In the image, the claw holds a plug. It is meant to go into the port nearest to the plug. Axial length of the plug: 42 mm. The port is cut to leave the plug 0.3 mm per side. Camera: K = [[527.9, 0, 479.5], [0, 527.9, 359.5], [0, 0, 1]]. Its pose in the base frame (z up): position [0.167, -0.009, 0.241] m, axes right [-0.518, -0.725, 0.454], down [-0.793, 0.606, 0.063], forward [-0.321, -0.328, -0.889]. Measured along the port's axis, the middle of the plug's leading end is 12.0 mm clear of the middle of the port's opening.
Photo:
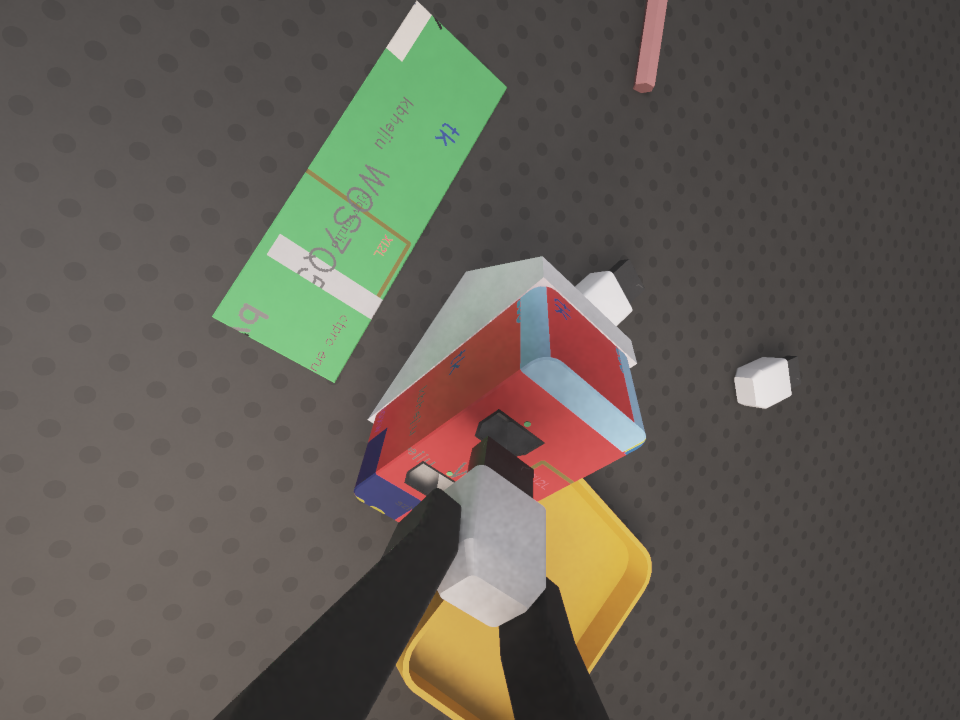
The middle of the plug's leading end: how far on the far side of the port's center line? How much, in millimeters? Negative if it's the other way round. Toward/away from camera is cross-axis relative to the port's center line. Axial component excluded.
-2.8
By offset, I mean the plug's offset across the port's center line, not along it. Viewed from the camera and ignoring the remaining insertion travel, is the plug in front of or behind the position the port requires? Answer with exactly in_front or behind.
in_front
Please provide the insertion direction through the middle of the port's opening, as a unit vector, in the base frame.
[0.23, -0.68, -0.69]
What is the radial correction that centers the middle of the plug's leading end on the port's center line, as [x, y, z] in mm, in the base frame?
[-3.4, -0.7, -0.4]
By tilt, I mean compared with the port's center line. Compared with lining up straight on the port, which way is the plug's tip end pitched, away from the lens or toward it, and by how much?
Away from the lens, 6°
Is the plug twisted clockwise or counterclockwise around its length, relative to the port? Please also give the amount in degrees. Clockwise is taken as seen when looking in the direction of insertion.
3° counterclockwise
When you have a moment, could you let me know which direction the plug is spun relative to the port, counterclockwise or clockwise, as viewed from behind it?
Counterclockwise
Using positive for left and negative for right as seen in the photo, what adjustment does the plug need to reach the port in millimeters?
-2.1 mm
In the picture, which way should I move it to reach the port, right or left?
right
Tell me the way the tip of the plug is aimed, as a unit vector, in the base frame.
[0.12, -0.68, -0.72]
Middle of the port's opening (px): (506, 436)
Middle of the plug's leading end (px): (498, 462)
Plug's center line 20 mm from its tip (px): (492, 519)
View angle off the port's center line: 48°
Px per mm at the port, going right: 3.4
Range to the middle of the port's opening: 16.0 cm
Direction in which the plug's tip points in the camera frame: [0.10, -0.55, 0.83]
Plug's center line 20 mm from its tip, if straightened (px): (495, 525)
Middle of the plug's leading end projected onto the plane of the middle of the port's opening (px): (499, 430)
